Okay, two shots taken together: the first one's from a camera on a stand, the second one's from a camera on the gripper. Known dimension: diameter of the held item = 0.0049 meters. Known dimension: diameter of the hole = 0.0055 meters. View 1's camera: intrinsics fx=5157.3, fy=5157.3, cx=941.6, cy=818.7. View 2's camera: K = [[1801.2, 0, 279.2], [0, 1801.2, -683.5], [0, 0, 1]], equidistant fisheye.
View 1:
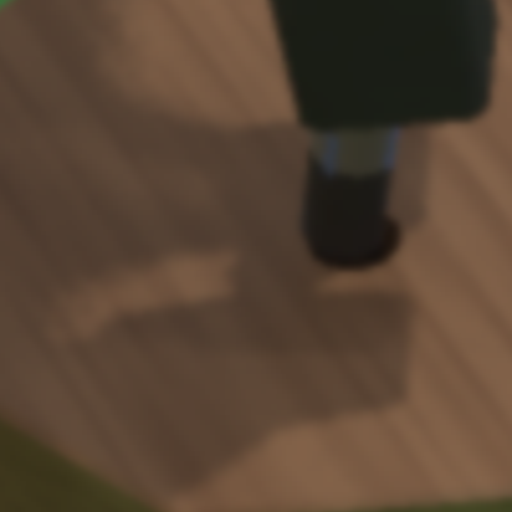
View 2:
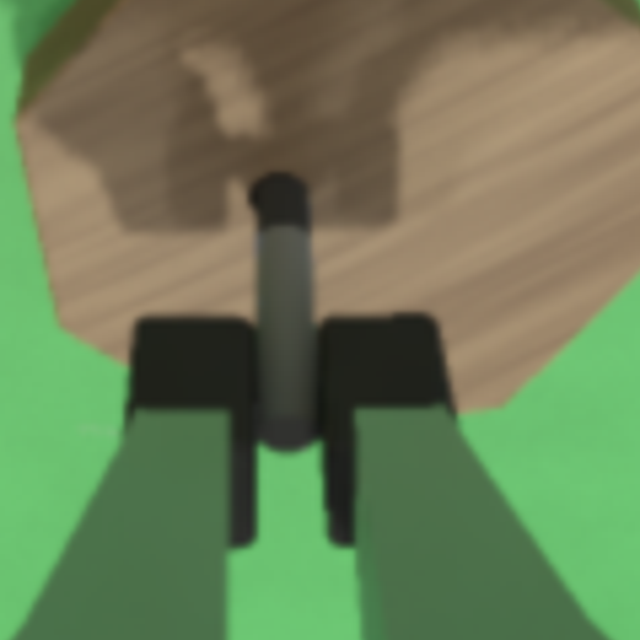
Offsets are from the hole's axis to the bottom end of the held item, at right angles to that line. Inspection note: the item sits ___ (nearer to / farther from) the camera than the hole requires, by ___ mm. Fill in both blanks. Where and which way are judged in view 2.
Nearer to, 0.7 mm

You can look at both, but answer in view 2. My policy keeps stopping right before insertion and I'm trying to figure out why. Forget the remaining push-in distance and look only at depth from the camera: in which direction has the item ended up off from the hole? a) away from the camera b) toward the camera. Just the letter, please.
b

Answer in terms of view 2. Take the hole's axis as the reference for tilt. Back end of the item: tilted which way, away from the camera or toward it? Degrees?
Away from the camera, 10°

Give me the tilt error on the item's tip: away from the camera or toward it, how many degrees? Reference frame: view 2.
Toward the camera, 10°

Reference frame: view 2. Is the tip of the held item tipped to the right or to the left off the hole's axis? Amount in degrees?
2 degrees right

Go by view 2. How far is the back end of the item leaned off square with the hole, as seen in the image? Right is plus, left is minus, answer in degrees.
-2°
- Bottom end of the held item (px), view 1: (342, 228)
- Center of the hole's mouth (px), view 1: (355, 239)
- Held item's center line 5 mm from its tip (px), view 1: (350, 165)
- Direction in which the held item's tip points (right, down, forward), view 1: [-0.18, 0.64, 0.75]
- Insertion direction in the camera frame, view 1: [0.00, 0.67, 0.74]
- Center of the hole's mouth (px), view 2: (278, 197)
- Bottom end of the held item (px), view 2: (282, 194)
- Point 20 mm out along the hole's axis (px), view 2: (290, 330)
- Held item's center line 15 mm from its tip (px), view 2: (285, 315)
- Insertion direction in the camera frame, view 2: [-0.04, -0.09, 0.99]
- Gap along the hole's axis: 0.6 mm
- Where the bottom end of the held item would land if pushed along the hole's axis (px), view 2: (281, 190)
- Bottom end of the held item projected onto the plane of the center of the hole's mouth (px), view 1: (343, 236)
